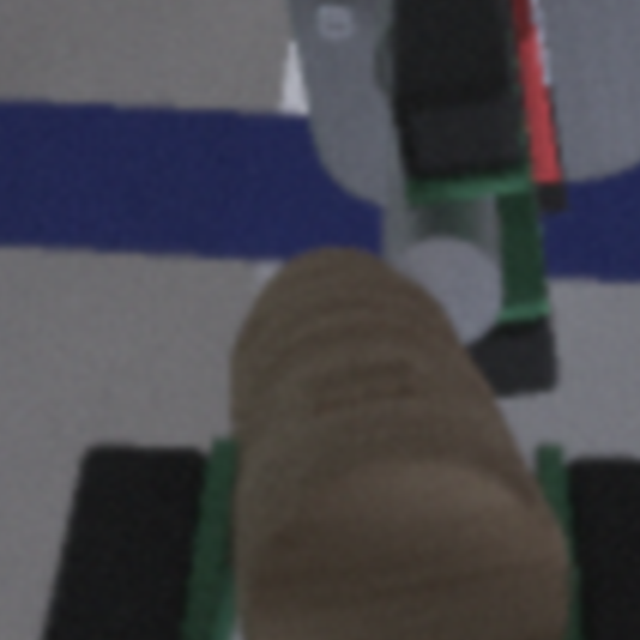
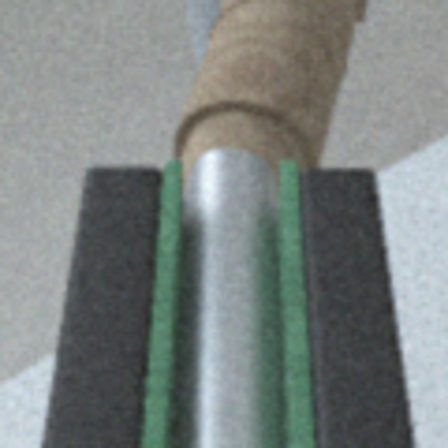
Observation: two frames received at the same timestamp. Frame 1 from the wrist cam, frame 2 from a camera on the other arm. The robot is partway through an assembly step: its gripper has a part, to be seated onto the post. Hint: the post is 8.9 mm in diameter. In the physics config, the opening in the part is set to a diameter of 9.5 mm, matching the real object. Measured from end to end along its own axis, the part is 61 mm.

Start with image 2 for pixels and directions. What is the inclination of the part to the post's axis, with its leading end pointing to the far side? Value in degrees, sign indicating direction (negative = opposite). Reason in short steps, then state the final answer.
Leading end at (219, 243)
30 mm back along its center line: (272, 69)
If it were straight, that would be at (222, 93)
The difference has a component of 27.8 px to the near side
At about 7.29 px/mm, that's 27.8 / 7.29 = 3.8 mm
Its back end leans asin(3.8 / 30) = 7° that way, so its leading end points to the far side
Answer: +7

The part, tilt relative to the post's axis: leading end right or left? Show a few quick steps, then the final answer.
Leading end at (219, 243)
30 mm back along its center line: (272, 69)
If it were straight, that would be at (222, 93)
The difference has a component of 49.8 px right
At about 8.43 px/mm, that's 49.8 / 8.43 = 5.9 mm
Its back end leans asin(5.9 / 30) = 11° that way, so its leading end points left
Answer: left

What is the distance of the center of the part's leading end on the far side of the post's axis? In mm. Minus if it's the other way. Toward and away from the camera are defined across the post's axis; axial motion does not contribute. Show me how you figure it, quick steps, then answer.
Image 2: leading end at (219, 243), post at (231, 186)
Image 1: leading end at (336, 333), post at (442, 293)
Let g be the gap along the axis, d the offset away from image 2's camera, and s the offset to the right in image 2
s ≈ -1.1 mm
In image 2 it looks -5.8 mm out along the axis: 0.56 g - 0.83 d - 0.01 s = -5.8
In image 1 it looks -7.9 mm across the axis (right is positive): -0.99 d - 0.14 s = -7.9
Solving: g = 1.7 mm, d = 8.1 mm
Answer: +8.1
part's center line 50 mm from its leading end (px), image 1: (391, 545)
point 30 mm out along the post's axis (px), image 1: (447, 494)
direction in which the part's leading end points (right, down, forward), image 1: [-0.06, -0.23, 0.97]
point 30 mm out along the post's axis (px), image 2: (232, 39)
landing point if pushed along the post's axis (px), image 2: (219, 252)
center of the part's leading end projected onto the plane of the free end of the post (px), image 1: (336, 324)

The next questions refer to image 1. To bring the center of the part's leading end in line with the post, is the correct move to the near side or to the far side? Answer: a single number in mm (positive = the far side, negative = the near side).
-2.7

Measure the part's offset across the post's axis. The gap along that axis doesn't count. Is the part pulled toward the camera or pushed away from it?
pushed
